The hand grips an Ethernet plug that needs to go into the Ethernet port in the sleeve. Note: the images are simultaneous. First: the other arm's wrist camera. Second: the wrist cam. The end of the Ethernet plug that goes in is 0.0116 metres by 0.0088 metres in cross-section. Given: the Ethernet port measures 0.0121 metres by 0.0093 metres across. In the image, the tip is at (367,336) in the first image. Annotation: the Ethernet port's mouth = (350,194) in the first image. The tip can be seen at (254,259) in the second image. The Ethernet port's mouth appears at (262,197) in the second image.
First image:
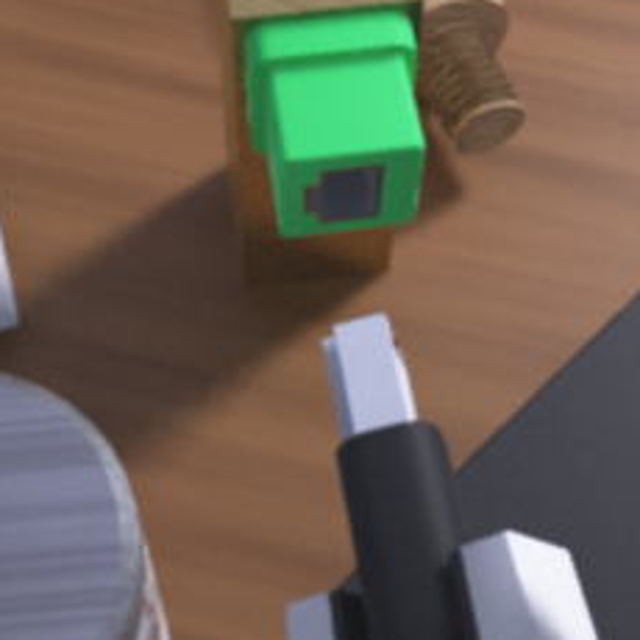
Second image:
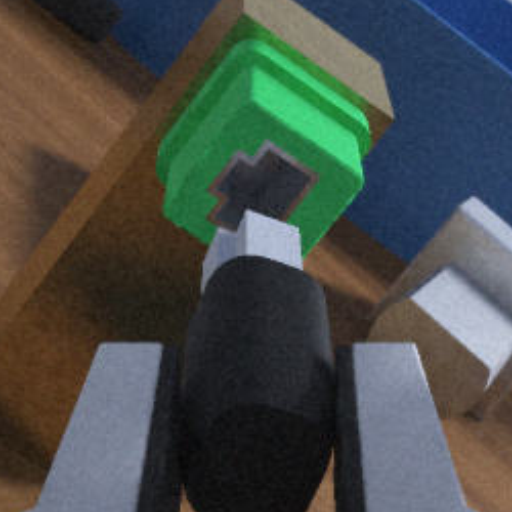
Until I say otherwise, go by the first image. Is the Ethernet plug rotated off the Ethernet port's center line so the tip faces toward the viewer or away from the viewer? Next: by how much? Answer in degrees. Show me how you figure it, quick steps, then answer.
Tip at (367,336)
30 mm back along its center line: (417,567)
If it were straight, that would be at (411,567)
The difference has a component of 1.2 px away from the viewer
At about 2.47 px/mm, that's 1.2 / 2.47 = 0.5 mm
Its back end leans asin(0.5 / 30) = 1° that way, so its tip points toward the viewer
Final answer: 1 degree toward

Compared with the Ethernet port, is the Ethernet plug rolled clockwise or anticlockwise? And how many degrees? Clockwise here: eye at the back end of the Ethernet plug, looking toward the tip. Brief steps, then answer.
Across its tip, its midline runs from (334,345) to (400,327)
Matched to the Ethernet port, that would run from (334,341) to (400,331)
So it's rolled about 14° anticlockwise
Final answer: 14 degrees anticlockwise
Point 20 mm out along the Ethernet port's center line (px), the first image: (375,324)
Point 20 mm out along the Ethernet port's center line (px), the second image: (263,261)
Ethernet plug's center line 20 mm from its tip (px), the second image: (255,343)
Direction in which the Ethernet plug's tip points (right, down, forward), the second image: [-0.03, -0.38, 0.92]
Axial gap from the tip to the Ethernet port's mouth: 21.7 mm
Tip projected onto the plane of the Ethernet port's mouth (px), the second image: (255,190)
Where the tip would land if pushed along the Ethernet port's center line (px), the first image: (340,195)
